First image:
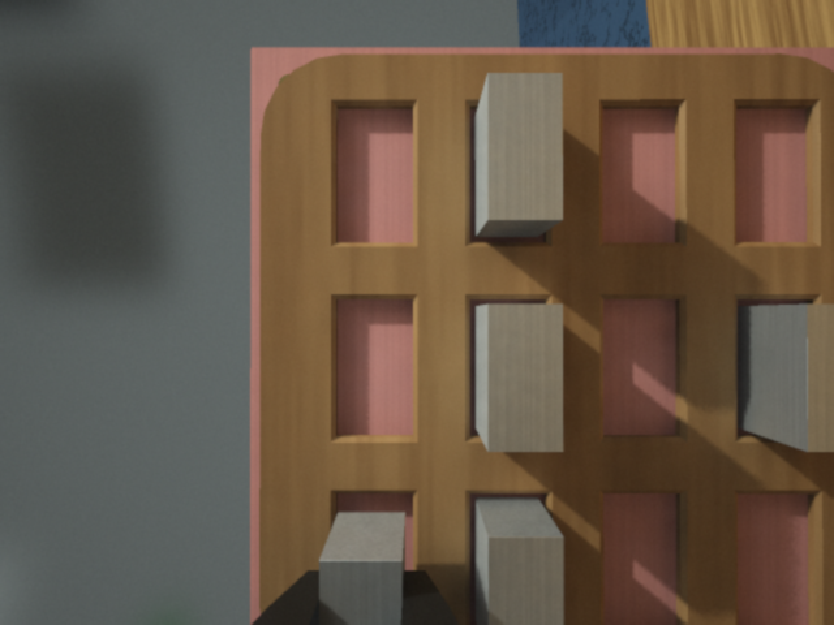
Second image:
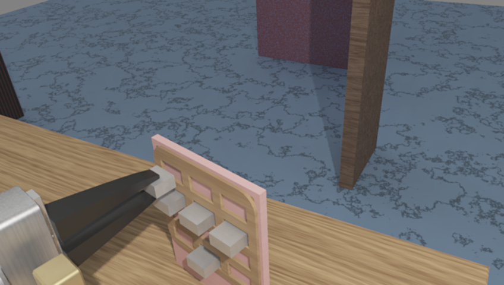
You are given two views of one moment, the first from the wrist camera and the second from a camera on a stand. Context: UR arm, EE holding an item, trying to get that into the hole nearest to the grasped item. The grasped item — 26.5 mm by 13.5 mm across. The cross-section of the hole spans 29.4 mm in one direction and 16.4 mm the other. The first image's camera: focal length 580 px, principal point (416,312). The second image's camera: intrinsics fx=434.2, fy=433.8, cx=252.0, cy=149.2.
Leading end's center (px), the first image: (371,578)
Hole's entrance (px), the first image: (374,564)
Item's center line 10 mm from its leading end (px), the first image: (367,603)
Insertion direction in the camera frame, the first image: [0.00, 0.01, 1.00]
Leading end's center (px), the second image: (166,175)
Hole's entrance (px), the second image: (171,172)
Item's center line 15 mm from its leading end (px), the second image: (153,183)
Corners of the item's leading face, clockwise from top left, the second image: (156,165), (174,175), (176,186), (159,176)
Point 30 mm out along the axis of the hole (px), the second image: (146,187)
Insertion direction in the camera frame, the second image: [0.67, -0.43, 0.60]
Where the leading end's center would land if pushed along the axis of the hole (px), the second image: (171,172)
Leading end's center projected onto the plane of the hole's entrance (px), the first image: (373,564)
